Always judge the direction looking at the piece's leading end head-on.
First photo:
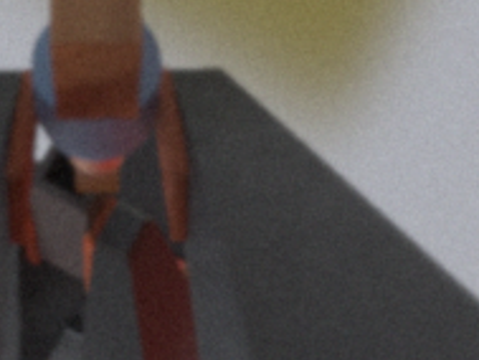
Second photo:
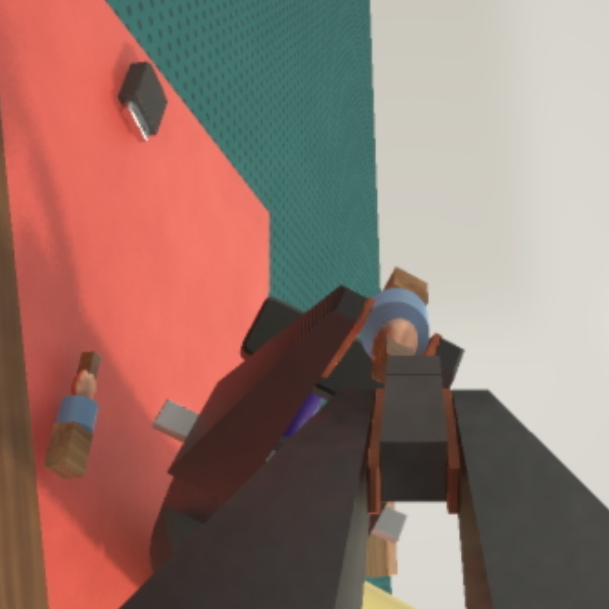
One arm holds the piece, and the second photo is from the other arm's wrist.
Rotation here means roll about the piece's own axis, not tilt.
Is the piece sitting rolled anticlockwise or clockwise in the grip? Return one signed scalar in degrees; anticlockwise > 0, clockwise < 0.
0.0
